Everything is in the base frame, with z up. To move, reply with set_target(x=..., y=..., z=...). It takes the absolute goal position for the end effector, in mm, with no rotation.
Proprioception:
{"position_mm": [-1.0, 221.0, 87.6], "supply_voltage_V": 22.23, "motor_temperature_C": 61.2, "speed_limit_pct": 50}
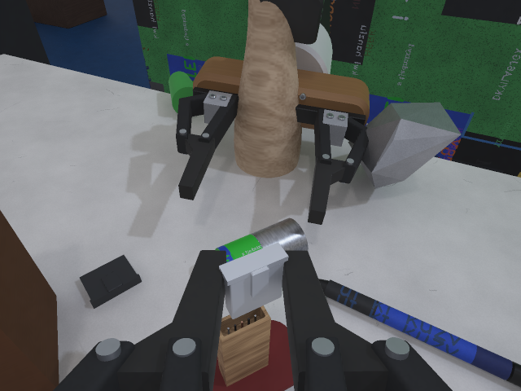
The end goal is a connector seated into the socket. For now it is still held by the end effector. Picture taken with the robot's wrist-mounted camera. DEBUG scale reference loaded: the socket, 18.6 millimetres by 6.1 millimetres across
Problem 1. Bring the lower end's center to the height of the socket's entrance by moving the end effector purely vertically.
set_target(x=-1.0, y=221.0, z=59.4)

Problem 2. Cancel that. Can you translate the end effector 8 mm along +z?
set_target(x=-1.0, y=221.0, z=95.6)
